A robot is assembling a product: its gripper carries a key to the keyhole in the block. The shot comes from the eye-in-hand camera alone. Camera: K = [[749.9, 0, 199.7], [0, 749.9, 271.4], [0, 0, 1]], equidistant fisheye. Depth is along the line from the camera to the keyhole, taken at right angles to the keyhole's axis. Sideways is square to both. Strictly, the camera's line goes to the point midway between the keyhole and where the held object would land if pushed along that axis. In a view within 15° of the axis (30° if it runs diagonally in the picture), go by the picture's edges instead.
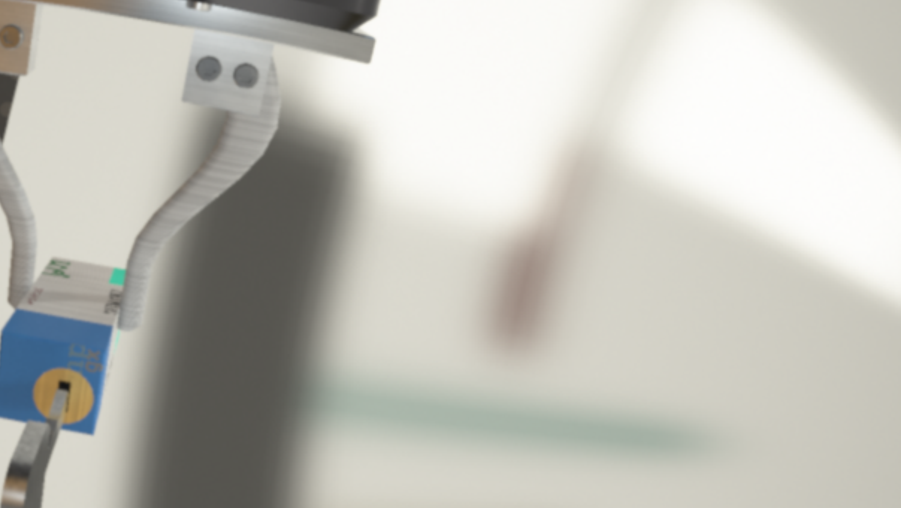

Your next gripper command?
It's lined up and straight, so guide it straight in.
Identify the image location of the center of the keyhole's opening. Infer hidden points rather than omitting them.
(63, 396)
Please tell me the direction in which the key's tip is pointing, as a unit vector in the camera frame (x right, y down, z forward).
[-0.01, -0.26, 0.96]
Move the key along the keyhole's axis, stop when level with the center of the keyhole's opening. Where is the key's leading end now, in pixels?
(63, 396)
